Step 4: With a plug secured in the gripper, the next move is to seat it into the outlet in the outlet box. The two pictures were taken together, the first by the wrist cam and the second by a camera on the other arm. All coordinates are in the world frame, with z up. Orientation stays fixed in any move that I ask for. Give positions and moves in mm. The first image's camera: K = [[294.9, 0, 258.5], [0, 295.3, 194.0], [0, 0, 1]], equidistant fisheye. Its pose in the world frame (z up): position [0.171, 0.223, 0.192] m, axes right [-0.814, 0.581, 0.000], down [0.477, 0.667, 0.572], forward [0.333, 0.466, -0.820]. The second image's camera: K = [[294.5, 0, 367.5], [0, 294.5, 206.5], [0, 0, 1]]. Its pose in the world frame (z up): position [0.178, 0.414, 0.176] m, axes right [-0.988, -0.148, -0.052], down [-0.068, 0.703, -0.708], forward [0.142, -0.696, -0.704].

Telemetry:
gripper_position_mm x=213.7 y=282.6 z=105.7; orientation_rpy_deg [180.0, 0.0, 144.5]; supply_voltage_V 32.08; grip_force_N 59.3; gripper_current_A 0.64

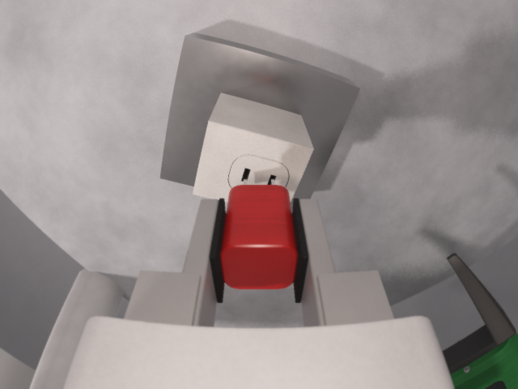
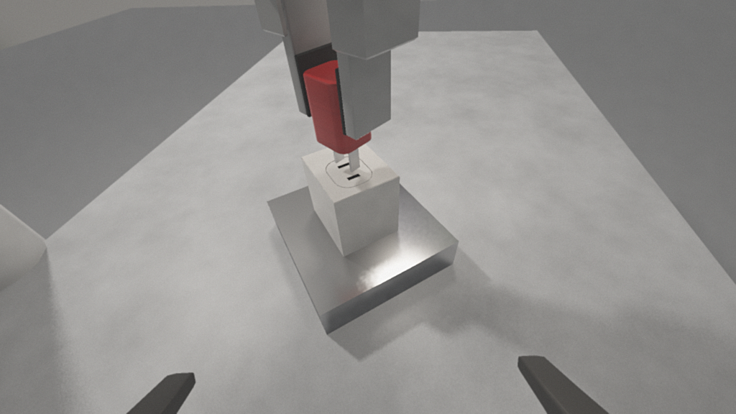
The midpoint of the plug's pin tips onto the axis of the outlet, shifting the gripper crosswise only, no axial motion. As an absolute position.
x=213.6 y=282.1 z=105.7
